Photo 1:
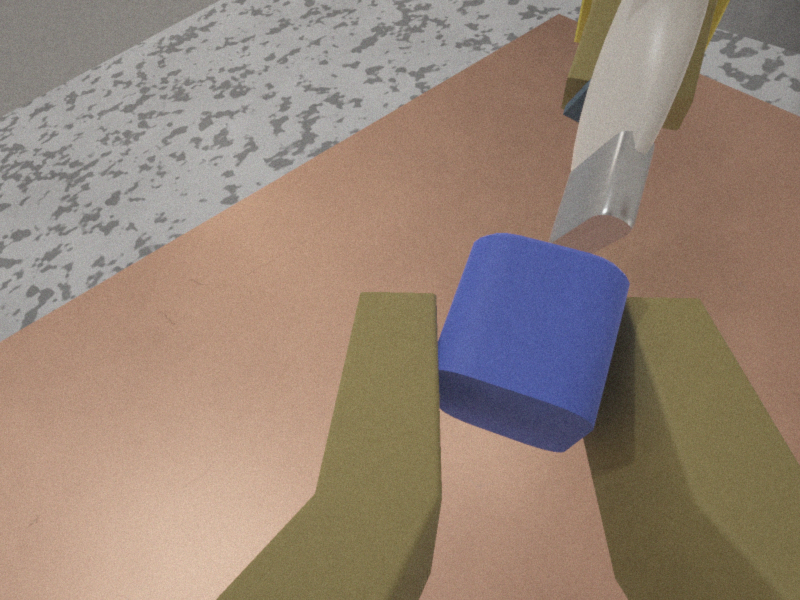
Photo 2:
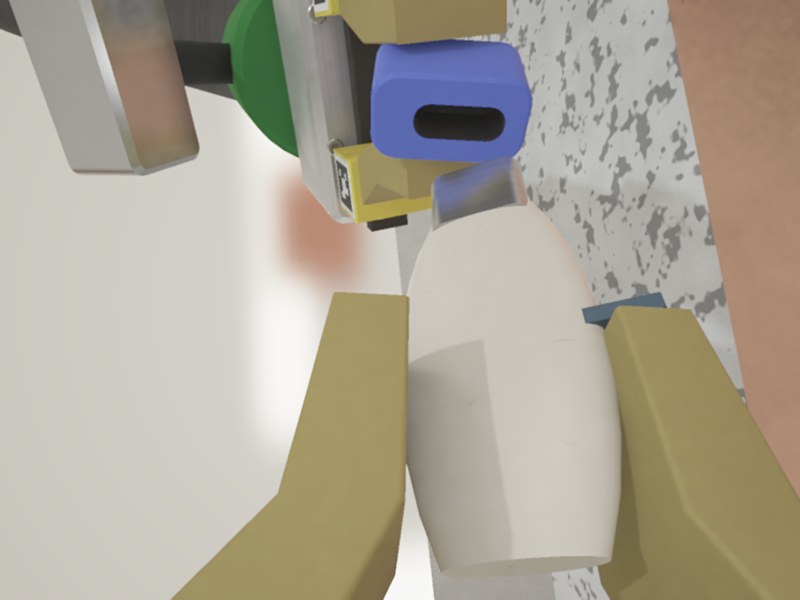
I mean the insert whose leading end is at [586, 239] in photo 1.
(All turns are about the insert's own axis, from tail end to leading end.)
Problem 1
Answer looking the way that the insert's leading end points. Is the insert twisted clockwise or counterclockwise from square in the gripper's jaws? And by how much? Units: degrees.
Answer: Counterclockwise, 24°
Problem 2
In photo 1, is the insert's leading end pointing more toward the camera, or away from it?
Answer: Toward
